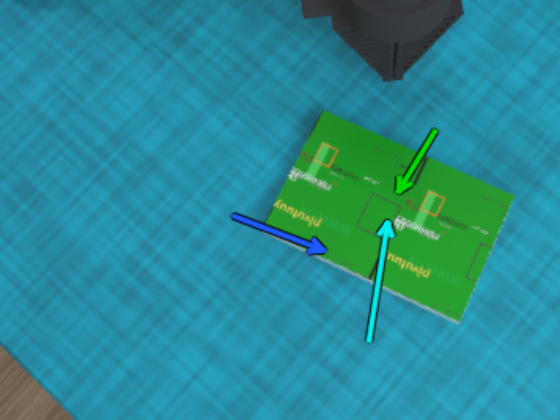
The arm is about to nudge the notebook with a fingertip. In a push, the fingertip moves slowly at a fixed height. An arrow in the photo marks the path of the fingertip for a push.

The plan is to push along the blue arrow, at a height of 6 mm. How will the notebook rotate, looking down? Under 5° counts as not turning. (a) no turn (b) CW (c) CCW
c

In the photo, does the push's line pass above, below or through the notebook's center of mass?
Below it

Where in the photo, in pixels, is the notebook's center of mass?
(388, 214)

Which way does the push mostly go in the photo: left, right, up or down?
right
